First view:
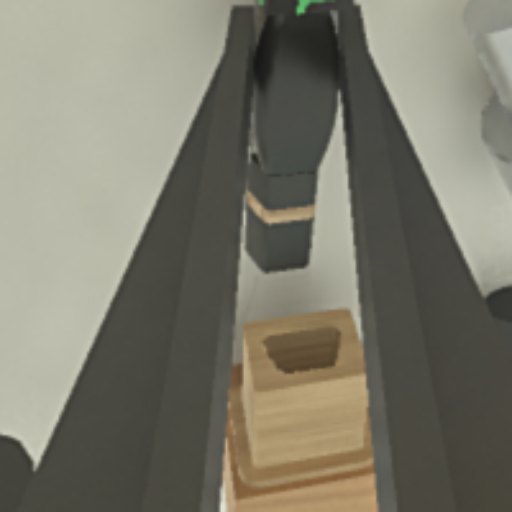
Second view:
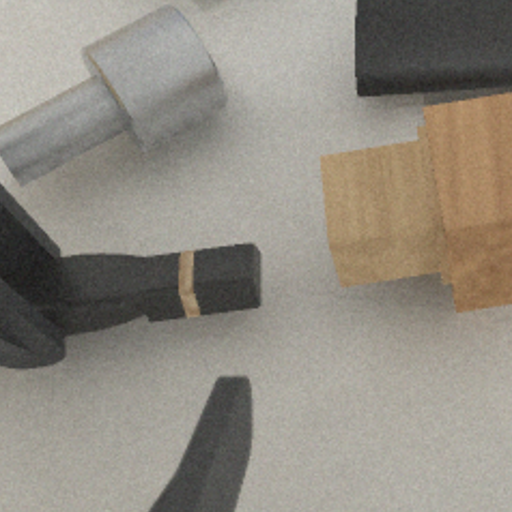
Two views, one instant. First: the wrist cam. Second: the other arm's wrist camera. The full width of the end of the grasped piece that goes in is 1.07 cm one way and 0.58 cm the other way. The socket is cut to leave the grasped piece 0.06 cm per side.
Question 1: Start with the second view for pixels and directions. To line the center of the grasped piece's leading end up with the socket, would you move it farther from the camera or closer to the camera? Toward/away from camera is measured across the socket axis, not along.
closer
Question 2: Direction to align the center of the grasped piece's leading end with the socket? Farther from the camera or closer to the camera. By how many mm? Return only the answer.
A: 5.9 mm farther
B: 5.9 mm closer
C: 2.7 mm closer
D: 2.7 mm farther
C
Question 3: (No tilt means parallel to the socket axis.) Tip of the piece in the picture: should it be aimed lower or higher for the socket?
higher
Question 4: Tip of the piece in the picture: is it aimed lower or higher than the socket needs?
lower
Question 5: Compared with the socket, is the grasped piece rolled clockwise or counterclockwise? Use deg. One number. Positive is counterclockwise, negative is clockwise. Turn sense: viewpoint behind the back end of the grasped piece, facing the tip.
+3
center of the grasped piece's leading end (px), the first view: (281, 257)
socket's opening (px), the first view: (304, 347)
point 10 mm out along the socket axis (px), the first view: (307, 295)
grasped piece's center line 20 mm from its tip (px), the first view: (290, 144)
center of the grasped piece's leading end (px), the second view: (257, 270)
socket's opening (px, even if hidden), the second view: (330, 221)
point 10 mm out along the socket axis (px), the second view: (265, 232)
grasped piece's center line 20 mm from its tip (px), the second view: (128, 287)
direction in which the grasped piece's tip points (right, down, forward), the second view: [0.99, -0.13, -0.01]
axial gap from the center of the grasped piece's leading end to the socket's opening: 12.5 mm
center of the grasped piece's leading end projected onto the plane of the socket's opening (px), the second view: (338, 257)
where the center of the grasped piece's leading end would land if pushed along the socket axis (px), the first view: (279, 321)
